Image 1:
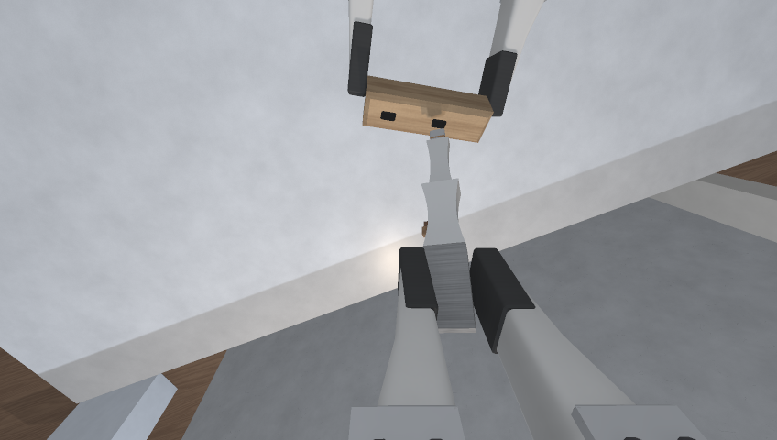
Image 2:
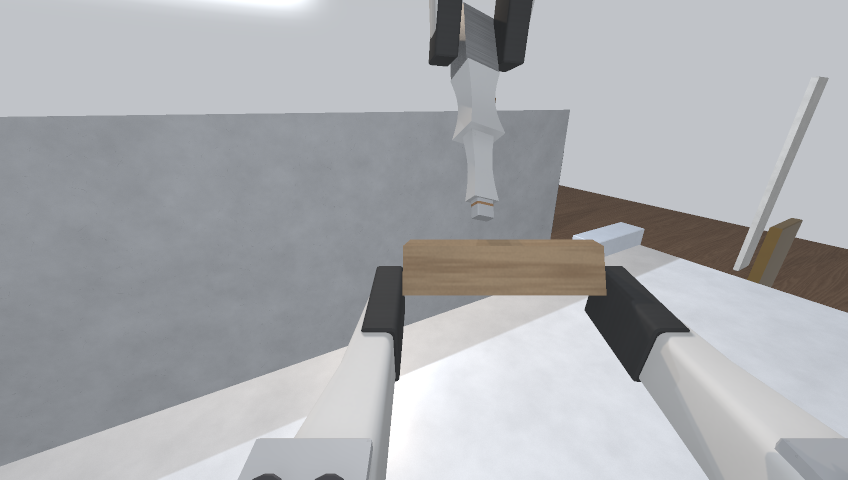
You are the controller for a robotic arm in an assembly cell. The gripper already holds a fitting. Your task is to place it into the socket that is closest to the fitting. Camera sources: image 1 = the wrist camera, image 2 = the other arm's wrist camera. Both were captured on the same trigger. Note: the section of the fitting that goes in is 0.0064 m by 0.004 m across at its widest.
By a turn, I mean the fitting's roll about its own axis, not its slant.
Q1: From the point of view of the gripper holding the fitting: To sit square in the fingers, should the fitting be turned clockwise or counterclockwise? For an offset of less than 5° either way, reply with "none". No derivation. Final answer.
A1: Clockwise
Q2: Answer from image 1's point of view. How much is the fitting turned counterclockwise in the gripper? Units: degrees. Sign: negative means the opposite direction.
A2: 19
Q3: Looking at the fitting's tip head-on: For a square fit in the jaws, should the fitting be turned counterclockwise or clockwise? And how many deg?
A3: Counterclockwise, 19°
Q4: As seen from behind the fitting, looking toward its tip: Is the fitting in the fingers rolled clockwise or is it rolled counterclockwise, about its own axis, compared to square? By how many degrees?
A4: Counterclockwise, 19°
